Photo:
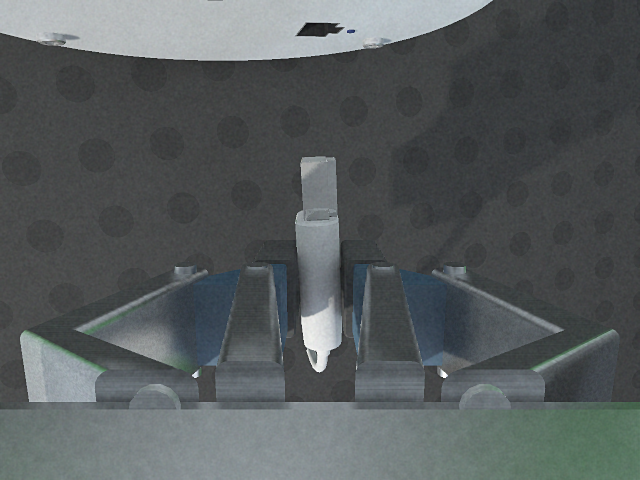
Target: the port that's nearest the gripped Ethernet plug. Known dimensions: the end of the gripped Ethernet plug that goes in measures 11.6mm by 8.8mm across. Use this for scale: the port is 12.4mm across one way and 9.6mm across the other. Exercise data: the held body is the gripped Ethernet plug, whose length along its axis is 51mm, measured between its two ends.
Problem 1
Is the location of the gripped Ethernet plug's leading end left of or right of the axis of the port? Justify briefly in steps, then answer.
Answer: Tip at (314, 159), port at (316, 29)
Gap along the axis ≈ 30.3 mm
Pushed straight in, it lands at (308, 32)
Its miss has a component of 8.0 px left
Scale that way ≈ 4.15 px/mm
Offset = 8.0 / 4.15 = 1.9 mm
Final answer: Left
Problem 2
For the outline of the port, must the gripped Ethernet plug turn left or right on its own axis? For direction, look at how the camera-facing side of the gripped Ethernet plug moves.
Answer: Right
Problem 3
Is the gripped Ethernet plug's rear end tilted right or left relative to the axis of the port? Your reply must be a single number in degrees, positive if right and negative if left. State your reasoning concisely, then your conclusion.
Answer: Tip at (314, 159)
50 mm back along its center line: (322, 331)
If it were straight, that would be at (321, 337)
The difference has a component of 0.7 px right
At about 3.47 px/mm, that's 0.7 / 3.47 = 0.2 mm
Its rear end leans asin(0.2 / 50) = 0° that way
Final answer: 0
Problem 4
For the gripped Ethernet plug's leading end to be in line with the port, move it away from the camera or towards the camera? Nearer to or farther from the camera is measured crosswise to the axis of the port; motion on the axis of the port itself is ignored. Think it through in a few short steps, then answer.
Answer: Tip at (314, 159), port at (316, 29)
Gap along the axis ≈ 30.3 mm
Pushed straight in, it lands at (308, 32)
Its miss has a component of 2.2 px away from the camera
Scale that way ≈ 1.04 px/mm
Offset = 2.2 / 1.04 = 2.1 mm
Final answer: Towards
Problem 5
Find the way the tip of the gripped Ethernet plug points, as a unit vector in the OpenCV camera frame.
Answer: [-0.05, -0.96, -0.29]
